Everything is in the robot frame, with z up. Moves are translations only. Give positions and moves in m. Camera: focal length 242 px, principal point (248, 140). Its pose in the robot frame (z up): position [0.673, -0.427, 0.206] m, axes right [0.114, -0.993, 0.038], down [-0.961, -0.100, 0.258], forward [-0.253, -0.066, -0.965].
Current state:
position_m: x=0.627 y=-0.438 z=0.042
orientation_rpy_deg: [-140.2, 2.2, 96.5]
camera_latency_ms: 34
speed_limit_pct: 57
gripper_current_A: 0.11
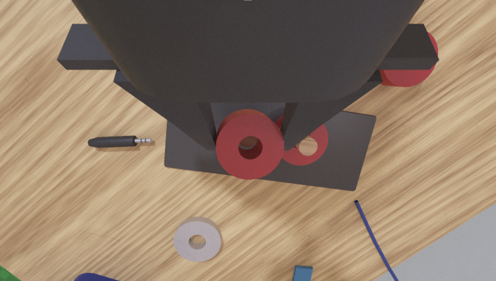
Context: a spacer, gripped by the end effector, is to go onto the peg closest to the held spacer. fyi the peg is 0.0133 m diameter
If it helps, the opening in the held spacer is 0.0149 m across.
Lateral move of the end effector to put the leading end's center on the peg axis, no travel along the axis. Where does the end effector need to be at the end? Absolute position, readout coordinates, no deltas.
x=0.627 y=-0.438 z=0.042
